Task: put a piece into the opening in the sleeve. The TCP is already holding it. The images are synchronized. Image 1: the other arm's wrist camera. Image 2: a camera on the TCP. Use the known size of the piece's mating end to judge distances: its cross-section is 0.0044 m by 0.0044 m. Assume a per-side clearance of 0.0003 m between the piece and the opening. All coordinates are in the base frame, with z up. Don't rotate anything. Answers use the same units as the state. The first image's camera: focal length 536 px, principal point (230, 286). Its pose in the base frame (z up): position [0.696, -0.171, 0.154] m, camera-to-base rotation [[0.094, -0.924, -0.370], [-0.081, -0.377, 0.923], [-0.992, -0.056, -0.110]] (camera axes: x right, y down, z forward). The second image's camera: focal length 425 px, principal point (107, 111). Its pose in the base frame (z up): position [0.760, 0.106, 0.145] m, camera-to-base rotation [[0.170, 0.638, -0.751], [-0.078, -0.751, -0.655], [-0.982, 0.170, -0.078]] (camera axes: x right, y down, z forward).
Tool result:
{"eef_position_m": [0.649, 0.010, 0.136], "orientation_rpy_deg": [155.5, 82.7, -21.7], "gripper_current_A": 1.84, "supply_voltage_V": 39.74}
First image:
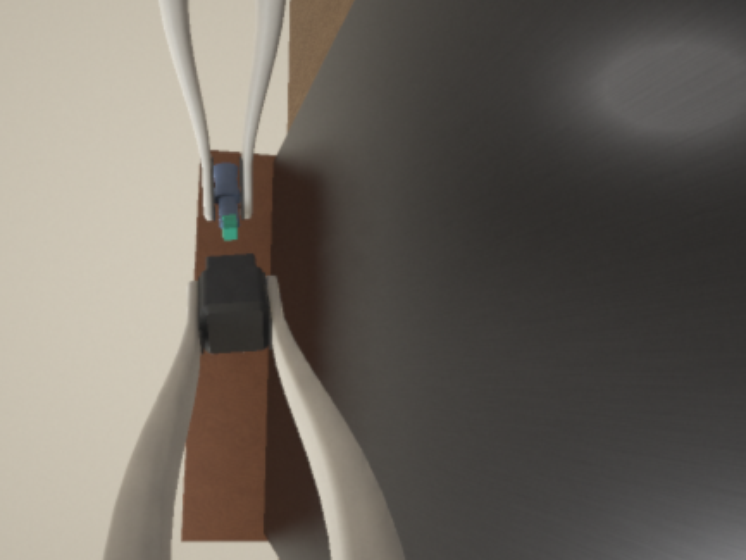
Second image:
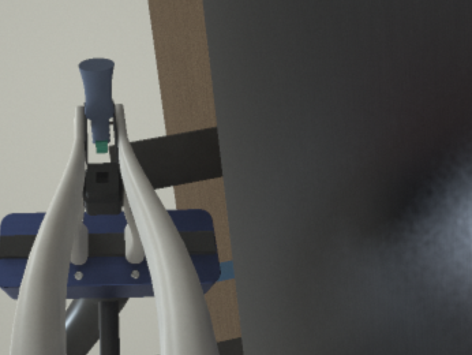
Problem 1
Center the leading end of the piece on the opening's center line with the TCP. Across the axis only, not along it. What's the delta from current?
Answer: [0.001, 0.000, 0.001]
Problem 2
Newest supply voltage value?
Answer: 39.74 V
